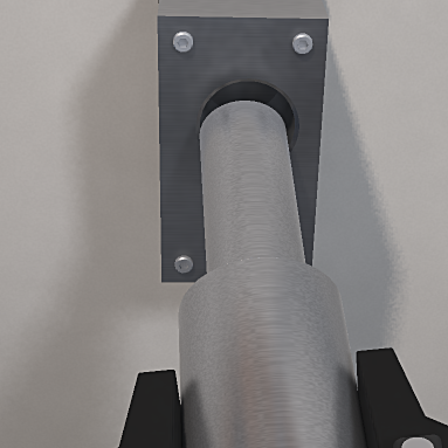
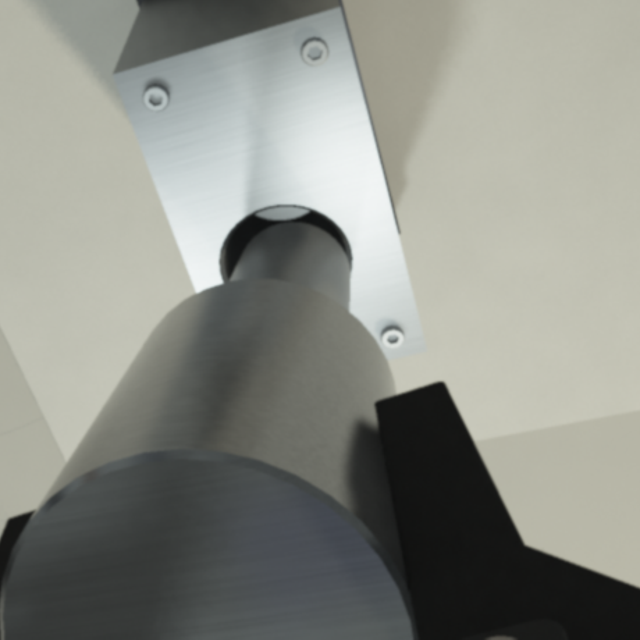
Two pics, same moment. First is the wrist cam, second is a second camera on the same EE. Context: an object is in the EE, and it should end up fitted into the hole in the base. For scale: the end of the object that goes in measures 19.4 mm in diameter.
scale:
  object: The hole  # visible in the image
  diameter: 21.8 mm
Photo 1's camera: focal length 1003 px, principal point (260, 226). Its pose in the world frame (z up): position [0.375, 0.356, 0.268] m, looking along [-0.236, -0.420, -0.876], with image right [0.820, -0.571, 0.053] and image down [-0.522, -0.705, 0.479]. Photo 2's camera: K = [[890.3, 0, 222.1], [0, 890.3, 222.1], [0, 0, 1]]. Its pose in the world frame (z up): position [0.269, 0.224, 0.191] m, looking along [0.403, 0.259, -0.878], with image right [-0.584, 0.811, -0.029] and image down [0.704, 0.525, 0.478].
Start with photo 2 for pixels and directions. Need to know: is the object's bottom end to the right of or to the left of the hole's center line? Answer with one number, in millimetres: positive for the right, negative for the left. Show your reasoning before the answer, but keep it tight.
Tip at (293, 277), hole at (285, 263)
Gap along the axis ≈ 4.7 mm
Pushed straight in, it lands at (292, 263)
Its miss has a component of 7.3 px to the right
Scale that way ≈ 5.69 px/mm
Offset = 7.3 / 5.69 = 1.3 mm
Answer: 1.3
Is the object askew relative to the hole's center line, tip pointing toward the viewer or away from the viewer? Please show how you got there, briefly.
If it were straight, the object would be seen about 32° from end-on
It's seen about 17° from end-on
Its back end leans 32 - 17 = 15° toward the viewer, so its tip points away from the viewer
Answer: Away
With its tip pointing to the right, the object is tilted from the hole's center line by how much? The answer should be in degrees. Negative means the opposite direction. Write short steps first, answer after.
Tip at (293, 277)
50 mm back along its center line: (263, 399)
If it were straight, that would be at (310, 495)
The difference has a component of 39.4 px to the left
At about 8.37 px/mm, that's 39.4 / 8.37 = 4.7 mm
Its back end leans asin(4.7 / 50) = 5° that way, so its tip points to the right
Answer: 5
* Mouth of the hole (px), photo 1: (247, 127)
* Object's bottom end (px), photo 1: (242, 134)
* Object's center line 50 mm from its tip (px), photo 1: (259, 305)
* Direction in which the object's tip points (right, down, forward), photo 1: [-0.08, -0.71, 0.70]
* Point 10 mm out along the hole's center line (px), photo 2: (287, 295)
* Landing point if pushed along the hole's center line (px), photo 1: (242, 126)
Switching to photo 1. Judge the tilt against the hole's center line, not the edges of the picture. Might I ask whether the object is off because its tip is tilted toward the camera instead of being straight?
Yes
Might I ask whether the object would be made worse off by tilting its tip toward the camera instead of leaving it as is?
Yes
